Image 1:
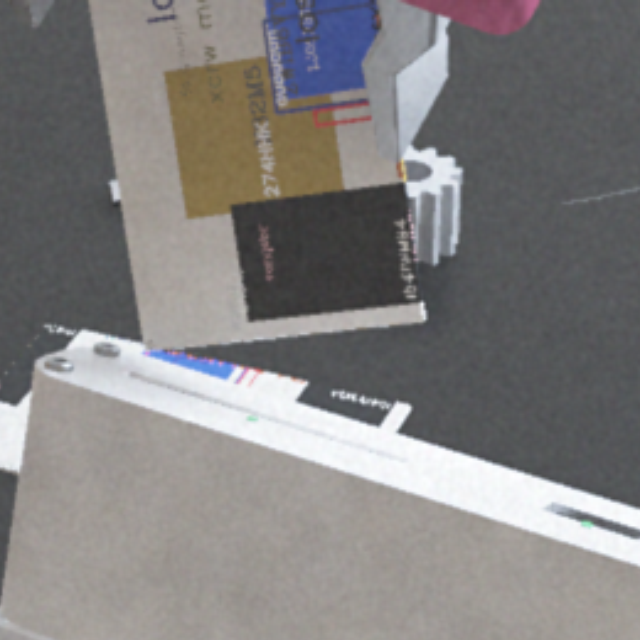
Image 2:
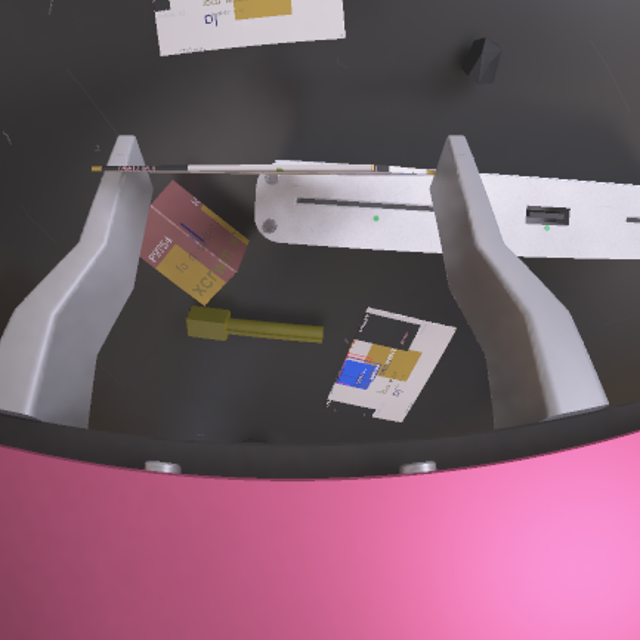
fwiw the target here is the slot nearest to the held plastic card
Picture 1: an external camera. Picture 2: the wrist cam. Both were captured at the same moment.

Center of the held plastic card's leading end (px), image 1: x=282, y=336
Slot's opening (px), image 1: x=263, y=416
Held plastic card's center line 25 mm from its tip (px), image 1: x=261, y=193
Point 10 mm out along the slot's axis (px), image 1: x=273, y=360
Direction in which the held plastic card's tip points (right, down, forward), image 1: [0.14, 0.96, 0.23]
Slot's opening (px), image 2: x=377, y=205
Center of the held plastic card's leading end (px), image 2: x=369, y=173
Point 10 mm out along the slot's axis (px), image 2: x=379, y=208
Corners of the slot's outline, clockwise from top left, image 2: x=298, y=197, x=454, y=207, x=453, y=213, x=298, y=203
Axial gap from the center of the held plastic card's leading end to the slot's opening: 11.5 mm
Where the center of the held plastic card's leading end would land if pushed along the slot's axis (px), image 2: x=367, y=173
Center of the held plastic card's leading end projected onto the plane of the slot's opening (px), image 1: x=271, y=399
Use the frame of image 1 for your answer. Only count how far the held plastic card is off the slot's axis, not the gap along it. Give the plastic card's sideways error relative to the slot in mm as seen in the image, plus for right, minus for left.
+0.8 mm
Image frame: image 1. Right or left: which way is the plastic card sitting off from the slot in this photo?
right
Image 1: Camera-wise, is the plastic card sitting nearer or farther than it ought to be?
farther
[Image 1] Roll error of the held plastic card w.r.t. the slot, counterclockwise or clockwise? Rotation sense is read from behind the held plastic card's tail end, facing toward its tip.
Counterclockwise
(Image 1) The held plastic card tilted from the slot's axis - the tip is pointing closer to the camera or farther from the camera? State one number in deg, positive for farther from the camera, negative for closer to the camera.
-9
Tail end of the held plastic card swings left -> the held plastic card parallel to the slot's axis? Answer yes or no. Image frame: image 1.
No
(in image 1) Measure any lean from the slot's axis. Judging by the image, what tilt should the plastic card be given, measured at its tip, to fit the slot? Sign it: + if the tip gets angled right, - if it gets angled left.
-19°
